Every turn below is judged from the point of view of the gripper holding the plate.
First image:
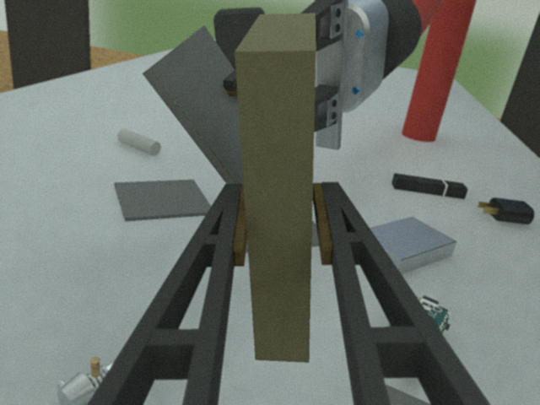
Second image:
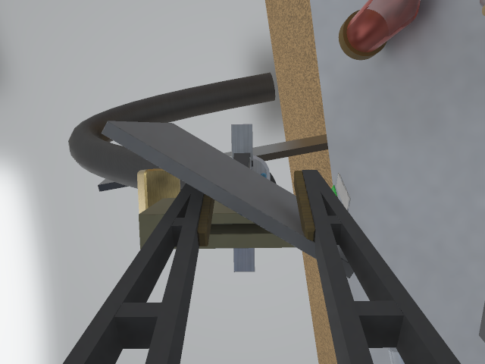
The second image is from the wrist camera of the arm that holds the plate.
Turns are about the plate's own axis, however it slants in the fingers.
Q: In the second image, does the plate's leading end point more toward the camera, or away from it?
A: away

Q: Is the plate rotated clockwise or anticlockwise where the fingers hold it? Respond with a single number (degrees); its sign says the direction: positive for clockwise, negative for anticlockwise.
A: 32
